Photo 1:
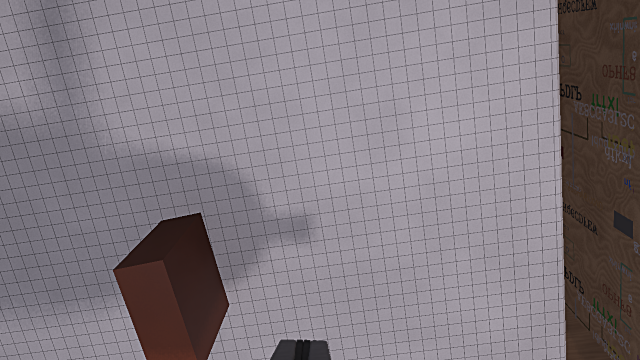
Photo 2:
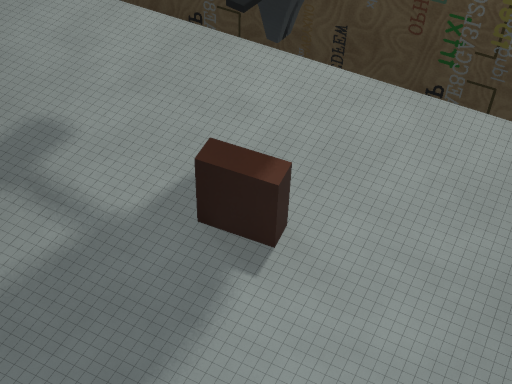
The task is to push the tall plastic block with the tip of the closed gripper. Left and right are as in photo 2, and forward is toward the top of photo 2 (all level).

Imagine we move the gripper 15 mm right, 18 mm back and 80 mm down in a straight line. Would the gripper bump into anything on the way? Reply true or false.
false
